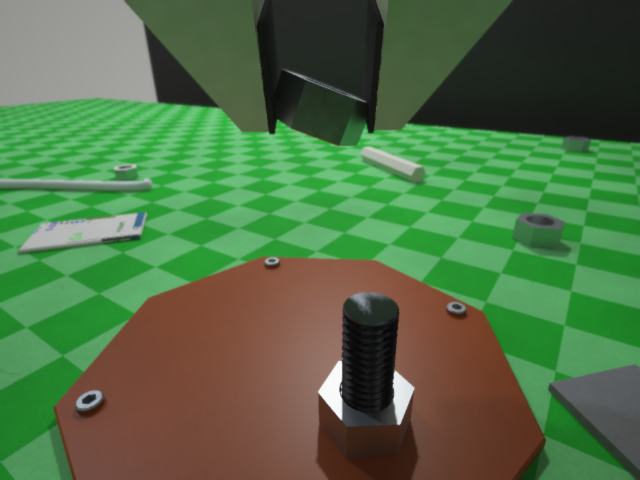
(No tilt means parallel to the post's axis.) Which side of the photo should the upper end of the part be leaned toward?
The left.
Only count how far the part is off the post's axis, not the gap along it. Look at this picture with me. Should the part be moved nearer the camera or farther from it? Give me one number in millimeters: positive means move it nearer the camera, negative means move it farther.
+22.8 mm
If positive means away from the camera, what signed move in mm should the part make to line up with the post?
-22.8 mm
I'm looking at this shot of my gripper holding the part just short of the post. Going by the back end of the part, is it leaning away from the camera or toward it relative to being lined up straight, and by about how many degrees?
Away from the camera, 3°
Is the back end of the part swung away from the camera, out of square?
Yes
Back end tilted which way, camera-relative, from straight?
Away from the camera.
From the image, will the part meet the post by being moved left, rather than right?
No
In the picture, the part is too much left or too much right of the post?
Too much left
